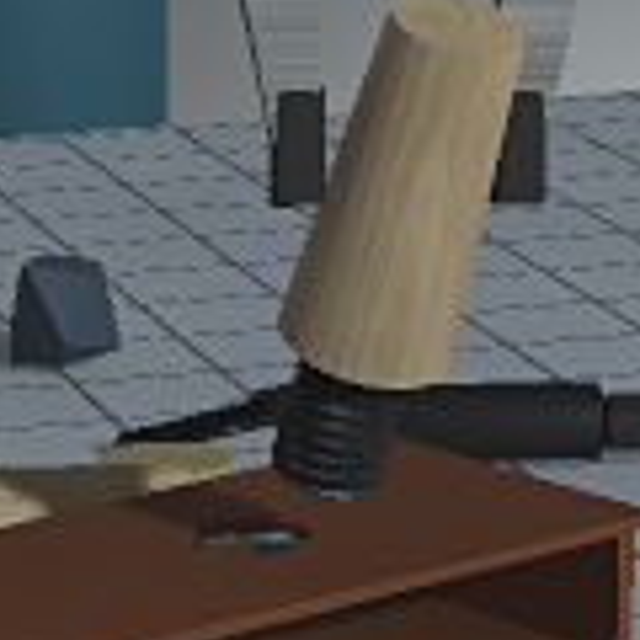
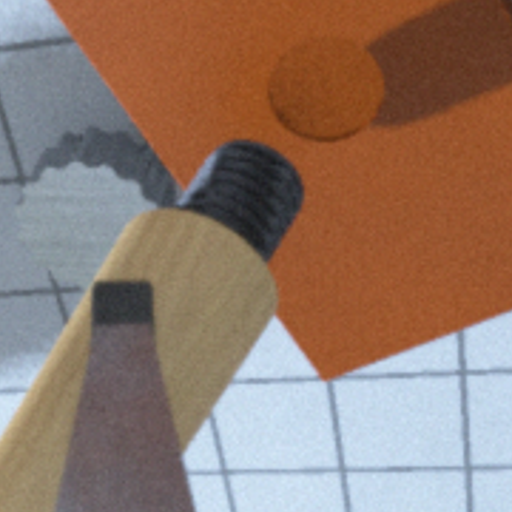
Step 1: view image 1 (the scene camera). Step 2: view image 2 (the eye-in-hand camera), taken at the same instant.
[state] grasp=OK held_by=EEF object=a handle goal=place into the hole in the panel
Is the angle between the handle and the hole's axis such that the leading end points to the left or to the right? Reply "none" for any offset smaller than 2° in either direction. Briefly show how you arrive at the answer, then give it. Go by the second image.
Leading end at [257, 178]
50 mm back along its center line: [96, 435]
If it were straight, that would be at [214, 401]
The difference has a component of 119.0 px to the left
At about 8.54 px/mm, that's 119.0 / 8.54 = 13.9 mm
Its tail end leans asin(13.9 / 50) = 16° that way, so its leading end points to the right
Final answer: right

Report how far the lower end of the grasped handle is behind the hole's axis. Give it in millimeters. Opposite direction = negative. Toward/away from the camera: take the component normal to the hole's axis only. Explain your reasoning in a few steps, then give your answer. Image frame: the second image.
The second image: leading end at [257, 178], hole at [325, 90]
The first image: leading end at [324, 471], hole at [248, 536]
Let g be the gap along the axis, d the offset away from the second image's camera, and s the offset to the right in the second image
s ≈ -8.1 mm
In the second image it looks 13.6 mm out along the axis: 0.42 g + 0.91 d + 0.05 s = 13.6
In the first image it looks 8.8 mm out along the axis: 0.96 g + 0.01 d + 0.28 s = 8.8
Solving: g = 11.4 mm, d = 10.1 mm
Final answer: 10.1

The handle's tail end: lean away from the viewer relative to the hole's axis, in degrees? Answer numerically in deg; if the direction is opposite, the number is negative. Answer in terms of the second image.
14

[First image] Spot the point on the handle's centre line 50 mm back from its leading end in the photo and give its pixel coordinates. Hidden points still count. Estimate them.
[419, 153]

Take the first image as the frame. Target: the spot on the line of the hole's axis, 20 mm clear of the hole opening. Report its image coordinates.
[246, 396]

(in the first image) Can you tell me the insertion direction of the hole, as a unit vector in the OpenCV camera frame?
[0.03, 0.96, 0.28]

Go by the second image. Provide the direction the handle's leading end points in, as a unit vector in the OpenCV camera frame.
[0.45, -0.68, 0.58]

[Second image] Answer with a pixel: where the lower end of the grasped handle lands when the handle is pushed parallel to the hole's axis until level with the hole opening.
[264, 143]

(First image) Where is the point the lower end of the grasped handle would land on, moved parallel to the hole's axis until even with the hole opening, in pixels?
[325, 551]
